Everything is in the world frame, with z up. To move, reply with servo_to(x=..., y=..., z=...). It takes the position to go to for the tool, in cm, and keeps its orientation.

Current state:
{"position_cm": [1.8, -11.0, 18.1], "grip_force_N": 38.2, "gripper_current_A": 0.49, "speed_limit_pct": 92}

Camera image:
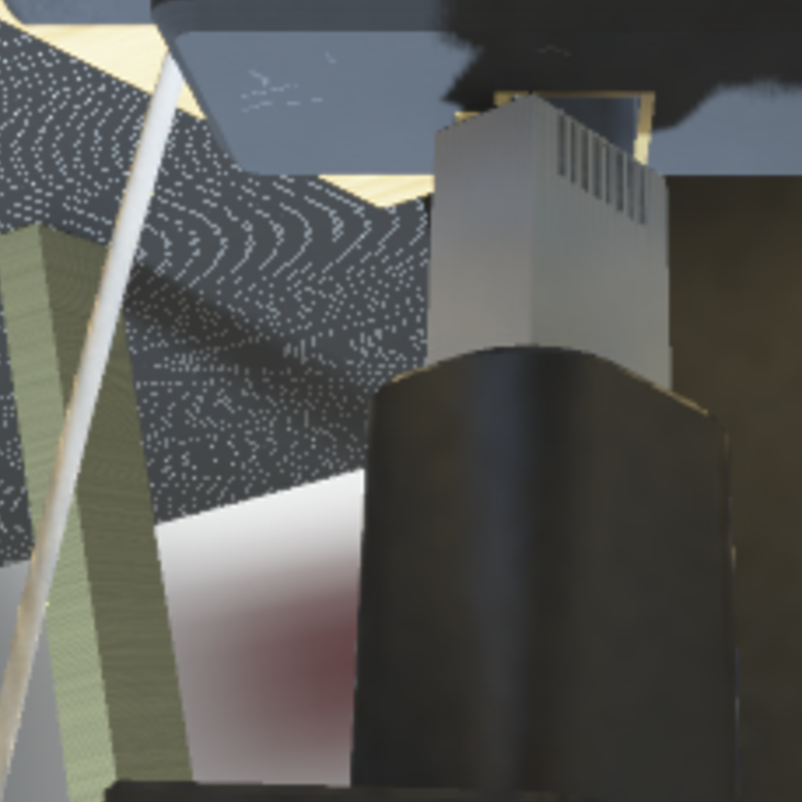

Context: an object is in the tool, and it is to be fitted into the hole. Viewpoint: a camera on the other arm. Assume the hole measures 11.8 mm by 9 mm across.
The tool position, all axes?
[1.8, -11.0, 18.1]
